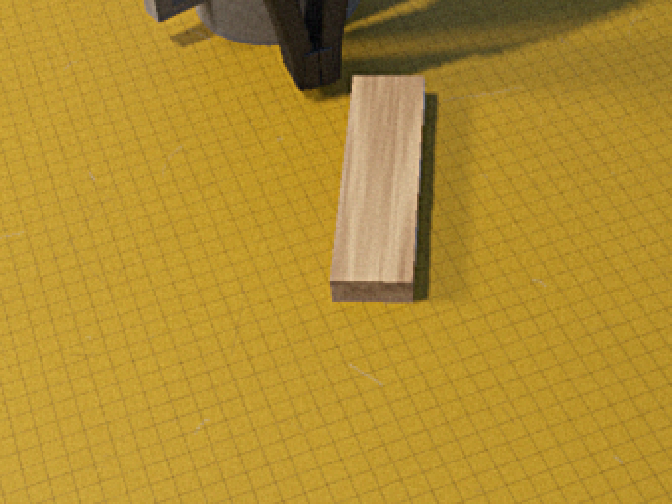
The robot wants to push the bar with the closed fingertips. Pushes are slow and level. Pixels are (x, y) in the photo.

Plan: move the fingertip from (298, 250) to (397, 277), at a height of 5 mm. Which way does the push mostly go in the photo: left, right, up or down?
right

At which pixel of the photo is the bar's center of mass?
(381, 181)

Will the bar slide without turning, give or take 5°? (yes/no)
no
